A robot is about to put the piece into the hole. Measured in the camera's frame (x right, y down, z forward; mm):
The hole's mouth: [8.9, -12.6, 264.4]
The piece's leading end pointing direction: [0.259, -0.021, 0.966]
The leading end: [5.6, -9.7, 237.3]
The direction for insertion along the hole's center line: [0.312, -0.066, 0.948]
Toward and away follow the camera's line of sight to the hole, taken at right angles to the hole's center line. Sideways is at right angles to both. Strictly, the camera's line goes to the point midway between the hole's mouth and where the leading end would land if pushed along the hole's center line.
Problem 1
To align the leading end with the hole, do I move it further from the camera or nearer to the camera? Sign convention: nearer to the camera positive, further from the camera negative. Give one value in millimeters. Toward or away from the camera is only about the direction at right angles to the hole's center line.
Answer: -5.3
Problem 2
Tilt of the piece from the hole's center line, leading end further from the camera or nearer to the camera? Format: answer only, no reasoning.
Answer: further
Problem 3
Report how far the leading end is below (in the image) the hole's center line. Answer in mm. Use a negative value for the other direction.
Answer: 1.5
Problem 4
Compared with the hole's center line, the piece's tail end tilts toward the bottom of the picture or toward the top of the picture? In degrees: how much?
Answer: up, 2°
